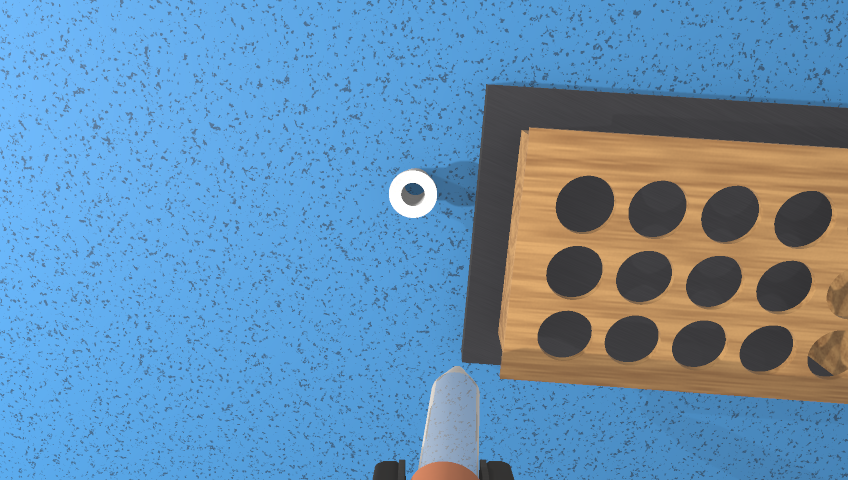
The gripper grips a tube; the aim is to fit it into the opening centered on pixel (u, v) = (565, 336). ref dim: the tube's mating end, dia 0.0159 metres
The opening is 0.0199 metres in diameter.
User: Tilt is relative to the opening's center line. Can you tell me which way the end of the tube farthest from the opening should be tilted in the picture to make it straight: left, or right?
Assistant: Right
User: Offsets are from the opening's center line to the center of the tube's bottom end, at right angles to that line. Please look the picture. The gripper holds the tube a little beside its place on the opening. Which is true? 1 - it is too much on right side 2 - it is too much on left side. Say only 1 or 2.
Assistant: 2
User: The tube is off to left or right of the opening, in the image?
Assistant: Left
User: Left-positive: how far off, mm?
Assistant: 40.0 mm
